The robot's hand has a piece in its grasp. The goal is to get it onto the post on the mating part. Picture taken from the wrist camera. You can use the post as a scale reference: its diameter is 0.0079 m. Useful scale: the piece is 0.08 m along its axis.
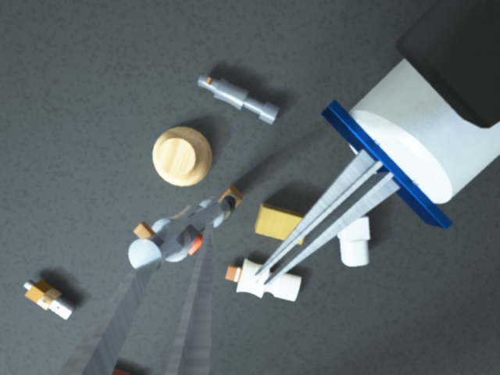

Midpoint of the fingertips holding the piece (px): (187, 227)

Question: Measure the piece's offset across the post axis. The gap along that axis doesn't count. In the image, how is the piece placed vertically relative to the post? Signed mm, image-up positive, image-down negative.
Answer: +8 mm

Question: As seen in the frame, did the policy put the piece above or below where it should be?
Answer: Above
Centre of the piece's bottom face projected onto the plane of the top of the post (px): (220, 204)
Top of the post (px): (223, 216)
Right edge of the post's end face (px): (229, 216)
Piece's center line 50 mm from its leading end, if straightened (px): (205, 230)

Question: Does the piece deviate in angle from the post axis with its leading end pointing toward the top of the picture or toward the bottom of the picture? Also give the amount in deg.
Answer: Up, 1°
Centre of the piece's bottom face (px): (217, 208)
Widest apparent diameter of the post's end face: 11 px
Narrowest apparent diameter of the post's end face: 11 px
